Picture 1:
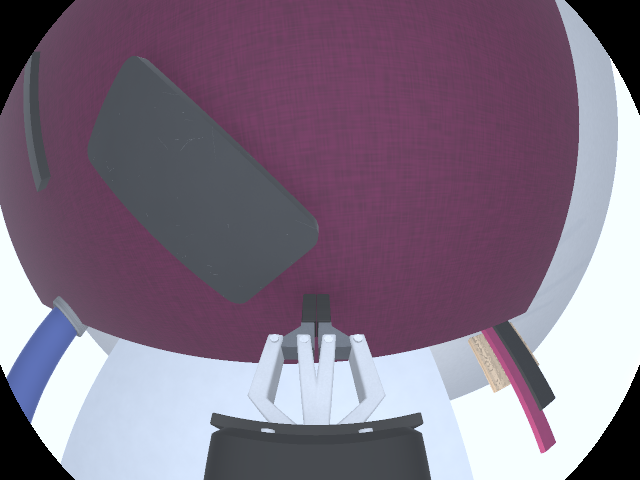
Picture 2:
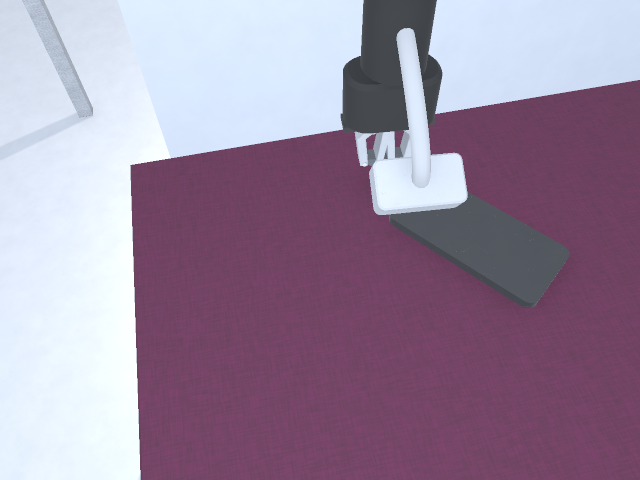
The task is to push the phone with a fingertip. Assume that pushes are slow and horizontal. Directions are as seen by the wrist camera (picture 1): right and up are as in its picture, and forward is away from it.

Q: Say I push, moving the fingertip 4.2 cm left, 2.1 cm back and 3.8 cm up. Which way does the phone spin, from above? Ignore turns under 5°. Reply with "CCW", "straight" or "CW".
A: straight

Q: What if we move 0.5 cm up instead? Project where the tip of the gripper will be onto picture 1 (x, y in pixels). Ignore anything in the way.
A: [316, 294]

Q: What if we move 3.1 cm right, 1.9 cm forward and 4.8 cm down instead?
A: [355, 350]
